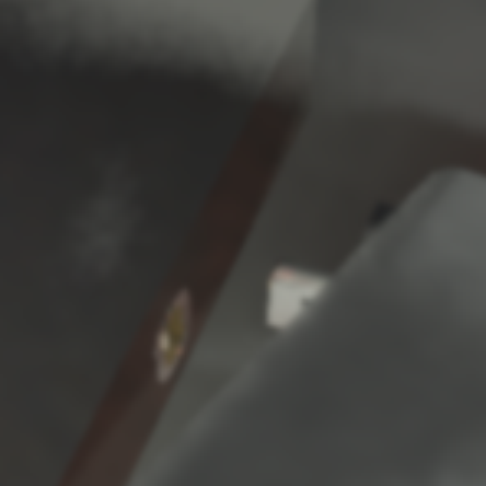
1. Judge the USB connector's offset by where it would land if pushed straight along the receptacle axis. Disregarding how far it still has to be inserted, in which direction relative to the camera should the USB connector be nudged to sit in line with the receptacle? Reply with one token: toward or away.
toward
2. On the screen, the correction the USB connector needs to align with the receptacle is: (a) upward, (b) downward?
(b) downward
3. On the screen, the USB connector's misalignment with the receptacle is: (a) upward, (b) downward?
(a) upward
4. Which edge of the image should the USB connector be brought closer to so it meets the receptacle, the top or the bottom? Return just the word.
bottom
